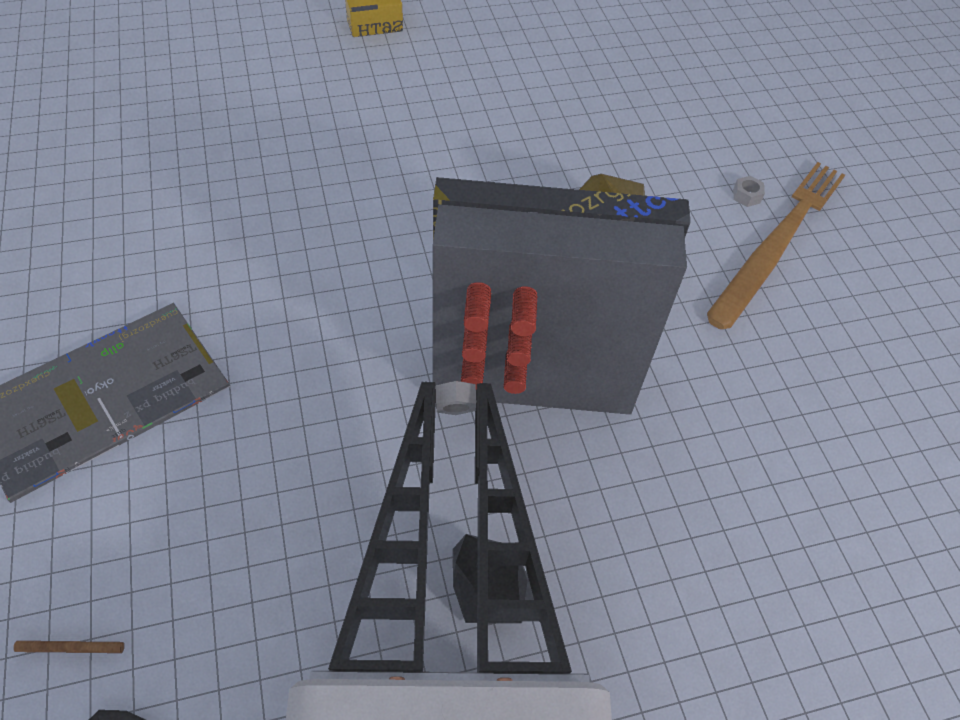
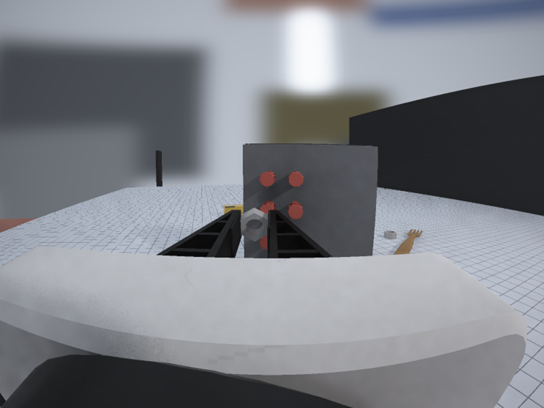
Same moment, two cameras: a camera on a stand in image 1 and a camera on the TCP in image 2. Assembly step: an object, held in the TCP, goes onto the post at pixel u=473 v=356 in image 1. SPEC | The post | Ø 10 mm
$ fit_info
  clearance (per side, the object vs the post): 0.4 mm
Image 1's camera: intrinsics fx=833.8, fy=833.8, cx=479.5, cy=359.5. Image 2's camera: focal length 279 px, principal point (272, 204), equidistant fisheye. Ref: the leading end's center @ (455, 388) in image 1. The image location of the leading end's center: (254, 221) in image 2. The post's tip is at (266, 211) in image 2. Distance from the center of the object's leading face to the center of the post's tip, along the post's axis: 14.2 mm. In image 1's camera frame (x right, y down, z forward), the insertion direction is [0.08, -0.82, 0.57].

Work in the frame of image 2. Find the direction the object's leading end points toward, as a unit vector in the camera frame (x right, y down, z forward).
[-0.06, -0.36, 0.93]
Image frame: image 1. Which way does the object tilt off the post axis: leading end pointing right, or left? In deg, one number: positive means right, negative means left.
-8
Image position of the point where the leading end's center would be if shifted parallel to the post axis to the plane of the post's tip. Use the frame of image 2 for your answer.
(257, 217)
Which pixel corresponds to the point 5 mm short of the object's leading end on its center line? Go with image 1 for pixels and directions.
(455, 400)
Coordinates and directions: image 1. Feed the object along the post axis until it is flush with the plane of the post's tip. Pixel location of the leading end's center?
(458, 360)
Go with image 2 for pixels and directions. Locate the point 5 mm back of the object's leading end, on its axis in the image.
(254, 225)
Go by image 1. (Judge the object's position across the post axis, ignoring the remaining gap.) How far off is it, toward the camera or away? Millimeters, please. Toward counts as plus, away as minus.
-4.0 mm
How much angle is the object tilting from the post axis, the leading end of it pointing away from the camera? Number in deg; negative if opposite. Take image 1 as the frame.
-13
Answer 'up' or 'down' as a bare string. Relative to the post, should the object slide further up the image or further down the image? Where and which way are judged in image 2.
up
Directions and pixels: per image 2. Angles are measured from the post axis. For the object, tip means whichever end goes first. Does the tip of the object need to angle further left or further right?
Further right
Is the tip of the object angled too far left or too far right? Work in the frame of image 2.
Too far left
